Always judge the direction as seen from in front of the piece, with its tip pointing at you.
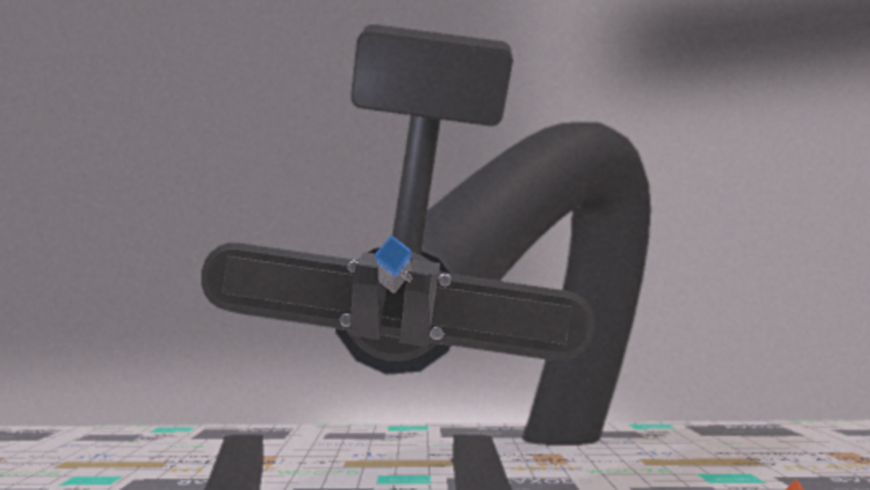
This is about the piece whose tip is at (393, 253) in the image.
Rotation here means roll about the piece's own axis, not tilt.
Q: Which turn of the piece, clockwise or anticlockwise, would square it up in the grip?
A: anticlockwise
